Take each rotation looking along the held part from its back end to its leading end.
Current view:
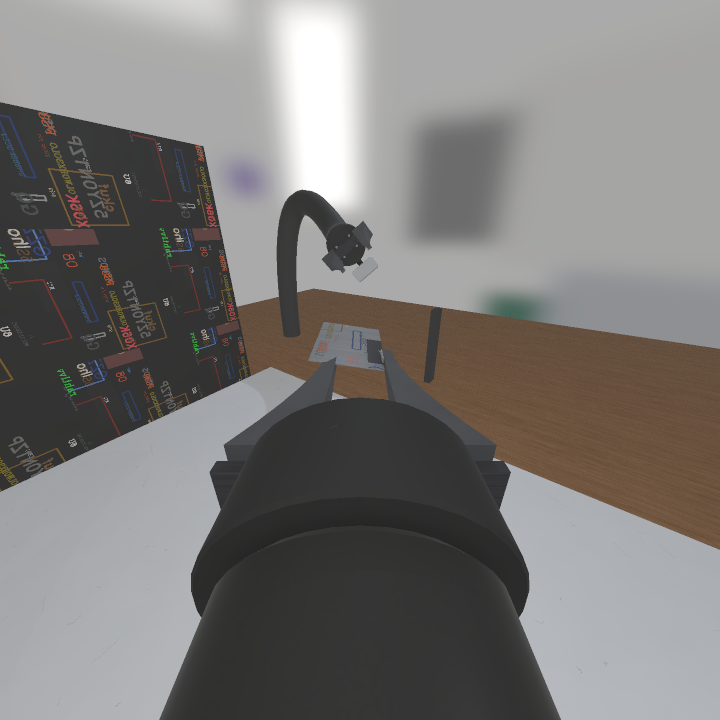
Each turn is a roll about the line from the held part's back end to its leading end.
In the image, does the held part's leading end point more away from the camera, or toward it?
away

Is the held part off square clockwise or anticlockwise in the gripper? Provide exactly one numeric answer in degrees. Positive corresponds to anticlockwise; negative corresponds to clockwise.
-9
